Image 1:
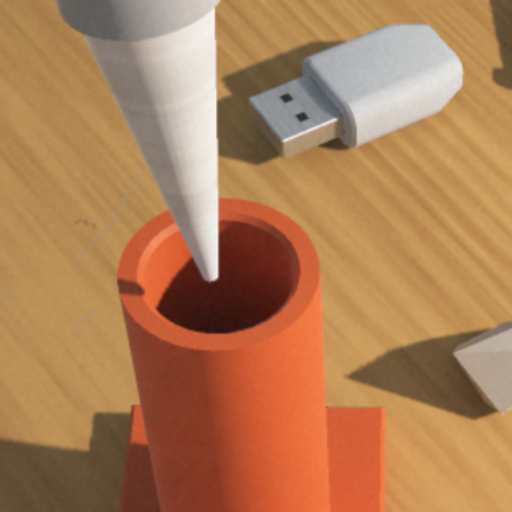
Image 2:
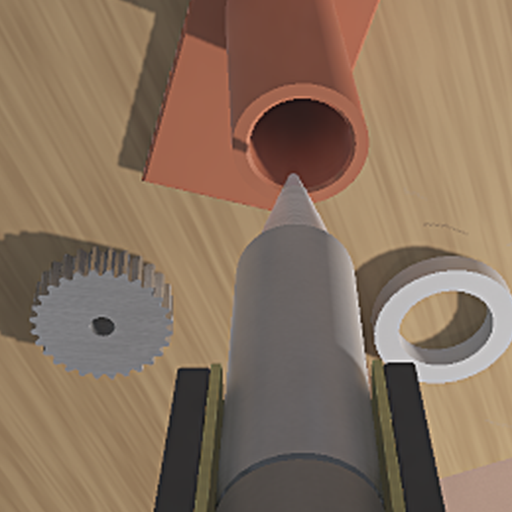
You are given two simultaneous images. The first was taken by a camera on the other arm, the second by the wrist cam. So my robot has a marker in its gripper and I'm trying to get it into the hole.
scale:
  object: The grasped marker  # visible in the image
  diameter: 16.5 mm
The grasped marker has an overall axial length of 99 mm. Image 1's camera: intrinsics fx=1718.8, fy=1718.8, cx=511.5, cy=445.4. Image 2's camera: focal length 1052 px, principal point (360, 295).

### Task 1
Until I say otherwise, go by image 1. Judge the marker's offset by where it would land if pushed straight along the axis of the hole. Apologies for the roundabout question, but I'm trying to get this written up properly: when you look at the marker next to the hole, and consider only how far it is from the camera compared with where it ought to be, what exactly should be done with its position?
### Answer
Move it farther from the camera

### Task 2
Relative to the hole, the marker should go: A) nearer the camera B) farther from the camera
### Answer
B

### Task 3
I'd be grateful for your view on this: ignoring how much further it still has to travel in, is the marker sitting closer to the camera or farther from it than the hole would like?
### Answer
closer

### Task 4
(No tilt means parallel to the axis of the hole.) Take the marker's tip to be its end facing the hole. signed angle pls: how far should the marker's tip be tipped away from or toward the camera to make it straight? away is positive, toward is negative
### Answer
+9°

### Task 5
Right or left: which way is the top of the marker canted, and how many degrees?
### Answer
Left, 5 degrees

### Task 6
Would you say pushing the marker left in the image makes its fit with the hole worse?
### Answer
Yes

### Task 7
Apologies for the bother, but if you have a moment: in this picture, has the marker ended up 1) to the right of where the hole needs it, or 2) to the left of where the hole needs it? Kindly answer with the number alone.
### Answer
2
